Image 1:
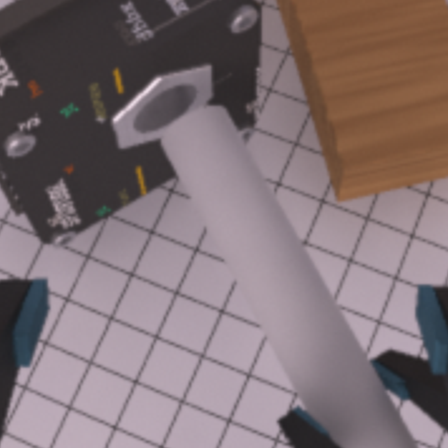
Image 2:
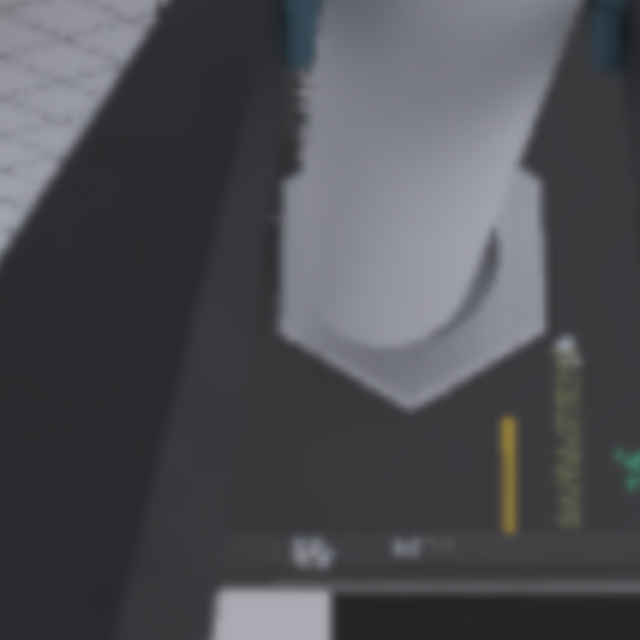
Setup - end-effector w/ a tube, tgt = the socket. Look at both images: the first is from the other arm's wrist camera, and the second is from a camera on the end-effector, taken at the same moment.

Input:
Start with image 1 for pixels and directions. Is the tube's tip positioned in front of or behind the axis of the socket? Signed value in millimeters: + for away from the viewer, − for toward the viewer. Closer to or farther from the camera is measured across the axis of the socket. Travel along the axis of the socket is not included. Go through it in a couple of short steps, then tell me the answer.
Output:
Image 1: tip at (193, 127), socket at (165, 108)
Image 2: tip at (385, 257), socket at (412, 252)
Let g be the gap along the axis, d the offset away from image 1's camera, and s the offset to the right in image 1
s ≈ 2.8 mm
In image 1 it looks 6.9 mm out along the axis: 0.91 g + 0.42 d = 6.9
In image 2 it looks -0.3 mm out along the axis: 0.27 g + 0.95 d - 0.14 s = -0.3
Solving: g = 8.7 mm, d = -2.4 mm
So: -2.4
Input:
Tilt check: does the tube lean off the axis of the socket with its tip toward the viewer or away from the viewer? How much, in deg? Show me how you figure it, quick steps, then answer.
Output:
If it were straight, the tube would be seen about 67° from end-on
It's seen about 66° from end-on
Its tail end leans 67 - 66 = 1° toward the viewer, so its tip points away from the viewer
So: 1 degree away
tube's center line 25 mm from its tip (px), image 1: (246, 222)
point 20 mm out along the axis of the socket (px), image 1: (212, 178)
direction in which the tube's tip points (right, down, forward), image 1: [-0.46, -0.82, 0.33]
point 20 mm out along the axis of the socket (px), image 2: (409, 188)
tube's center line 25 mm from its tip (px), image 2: (405, 172)
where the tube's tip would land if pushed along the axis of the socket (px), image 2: (387, 282)
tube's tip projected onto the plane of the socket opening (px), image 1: (173, 98)
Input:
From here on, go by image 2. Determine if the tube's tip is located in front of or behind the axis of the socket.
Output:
in front
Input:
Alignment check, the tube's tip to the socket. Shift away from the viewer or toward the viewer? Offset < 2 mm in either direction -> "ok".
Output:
away
